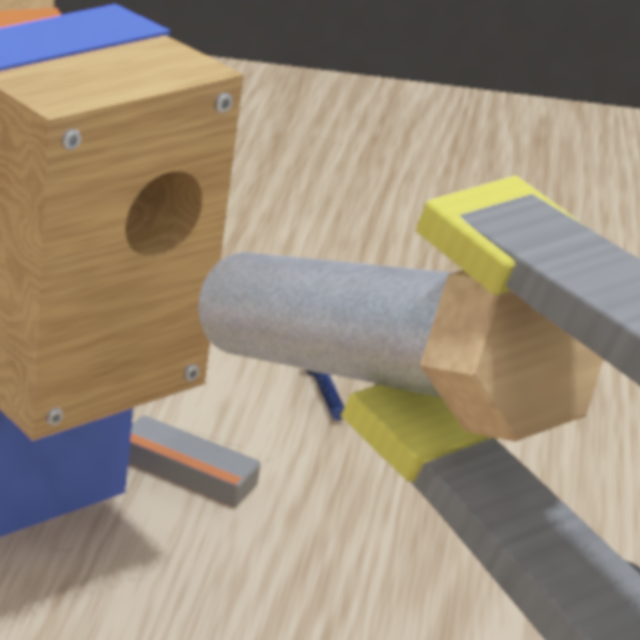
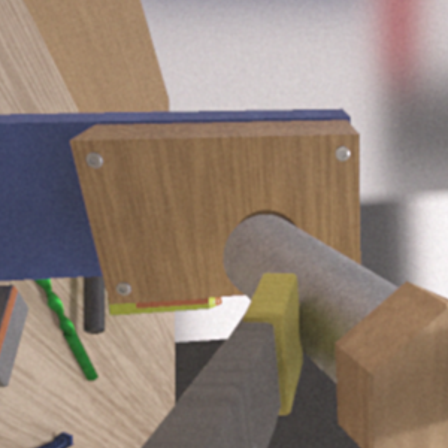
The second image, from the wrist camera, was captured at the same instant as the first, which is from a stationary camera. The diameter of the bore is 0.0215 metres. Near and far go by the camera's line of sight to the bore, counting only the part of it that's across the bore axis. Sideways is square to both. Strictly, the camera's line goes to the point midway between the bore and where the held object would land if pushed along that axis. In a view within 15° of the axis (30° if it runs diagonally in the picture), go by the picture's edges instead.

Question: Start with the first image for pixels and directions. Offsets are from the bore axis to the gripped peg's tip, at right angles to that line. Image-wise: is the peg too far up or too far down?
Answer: Too far down
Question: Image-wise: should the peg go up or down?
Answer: Up
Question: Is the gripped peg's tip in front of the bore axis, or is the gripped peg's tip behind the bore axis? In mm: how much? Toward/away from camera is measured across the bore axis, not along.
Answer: 7.4 mm in front
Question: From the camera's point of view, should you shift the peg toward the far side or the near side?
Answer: The far side
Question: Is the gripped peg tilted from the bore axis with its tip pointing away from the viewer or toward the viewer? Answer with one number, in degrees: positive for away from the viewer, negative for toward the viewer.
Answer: 15
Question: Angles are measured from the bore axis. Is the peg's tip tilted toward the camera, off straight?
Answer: No.
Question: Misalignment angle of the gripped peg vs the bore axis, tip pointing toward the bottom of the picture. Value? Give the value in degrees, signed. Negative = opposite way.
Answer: 16
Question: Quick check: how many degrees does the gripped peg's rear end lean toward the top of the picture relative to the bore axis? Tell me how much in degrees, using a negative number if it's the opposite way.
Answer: 16
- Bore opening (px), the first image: [164, 214]
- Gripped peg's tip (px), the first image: [241, 303]
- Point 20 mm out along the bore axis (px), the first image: [220, 251]
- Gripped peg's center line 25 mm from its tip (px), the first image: [325, 316]
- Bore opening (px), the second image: [267, 242]
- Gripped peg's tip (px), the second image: [263, 255]
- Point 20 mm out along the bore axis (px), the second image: [268, 264]
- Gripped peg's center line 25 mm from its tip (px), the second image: [305, 288]
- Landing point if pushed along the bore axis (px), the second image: [263, 212]
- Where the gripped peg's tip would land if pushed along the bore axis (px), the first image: [128, 226]
